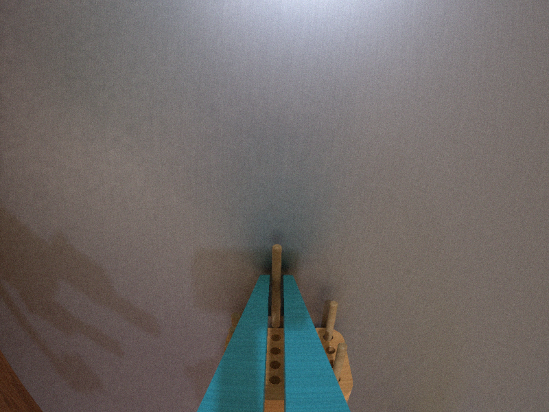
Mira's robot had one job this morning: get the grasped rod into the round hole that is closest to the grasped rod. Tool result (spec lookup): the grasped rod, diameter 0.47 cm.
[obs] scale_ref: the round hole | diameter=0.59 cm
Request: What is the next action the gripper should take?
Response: Move the grasped rod 3.2 mm to the near side. Then push it straight in.
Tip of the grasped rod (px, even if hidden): (275, 326)
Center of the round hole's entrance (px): (275, 337)
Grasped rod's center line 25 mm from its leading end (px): (276, 294)
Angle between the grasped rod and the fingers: 90°
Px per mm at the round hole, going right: 1.7
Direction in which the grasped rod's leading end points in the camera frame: [-0.01, 0.92, 0.39]
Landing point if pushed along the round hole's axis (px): (275, 333)
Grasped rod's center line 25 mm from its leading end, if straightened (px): (276, 294)
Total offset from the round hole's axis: 3.2 mm
